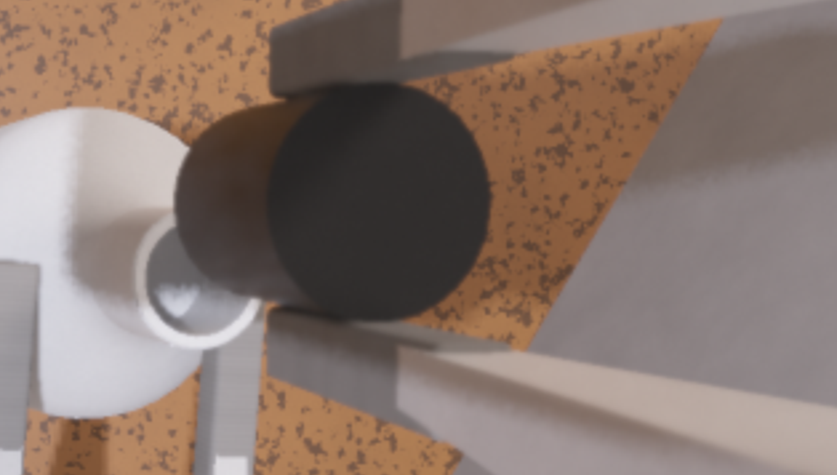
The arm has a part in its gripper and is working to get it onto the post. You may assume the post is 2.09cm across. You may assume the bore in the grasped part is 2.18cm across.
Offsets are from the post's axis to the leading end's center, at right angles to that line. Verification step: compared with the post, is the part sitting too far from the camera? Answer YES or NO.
NO

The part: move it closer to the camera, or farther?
Farther

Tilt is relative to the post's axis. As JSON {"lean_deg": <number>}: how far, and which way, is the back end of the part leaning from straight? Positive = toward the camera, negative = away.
{"lean_deg": 4}

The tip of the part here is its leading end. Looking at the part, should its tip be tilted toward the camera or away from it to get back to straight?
toward

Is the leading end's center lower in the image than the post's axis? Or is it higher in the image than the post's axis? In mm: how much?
11 mm higher

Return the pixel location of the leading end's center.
(264, 202)

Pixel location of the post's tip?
(200, 277)

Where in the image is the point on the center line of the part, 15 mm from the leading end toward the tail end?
(317, 202)

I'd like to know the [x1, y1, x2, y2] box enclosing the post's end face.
[135, 208, 263, 346]

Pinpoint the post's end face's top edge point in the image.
(204, 208)

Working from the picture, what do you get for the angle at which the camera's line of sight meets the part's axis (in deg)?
23

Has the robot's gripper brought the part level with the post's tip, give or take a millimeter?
no

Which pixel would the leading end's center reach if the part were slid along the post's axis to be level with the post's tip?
(197, 204)

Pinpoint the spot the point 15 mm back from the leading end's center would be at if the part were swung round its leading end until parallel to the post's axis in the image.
(326, 201)
